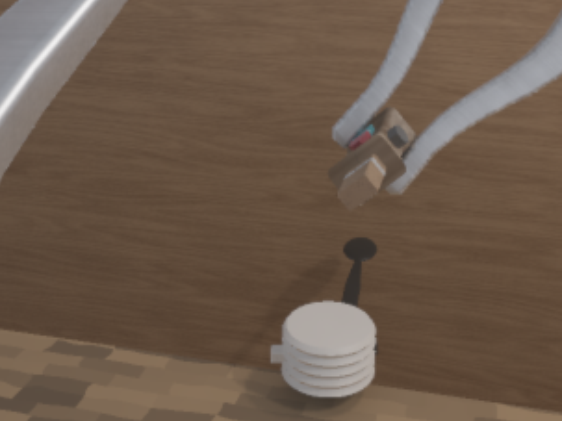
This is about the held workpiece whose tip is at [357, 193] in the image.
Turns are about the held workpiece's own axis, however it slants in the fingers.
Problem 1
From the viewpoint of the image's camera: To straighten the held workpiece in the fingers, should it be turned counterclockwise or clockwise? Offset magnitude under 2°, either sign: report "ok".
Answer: counterclockwise

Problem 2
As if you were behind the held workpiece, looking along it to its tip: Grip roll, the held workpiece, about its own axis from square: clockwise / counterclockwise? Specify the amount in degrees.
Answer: counterclockwise, 8°

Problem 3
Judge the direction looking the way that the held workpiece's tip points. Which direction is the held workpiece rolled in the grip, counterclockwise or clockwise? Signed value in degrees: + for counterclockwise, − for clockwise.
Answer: 8
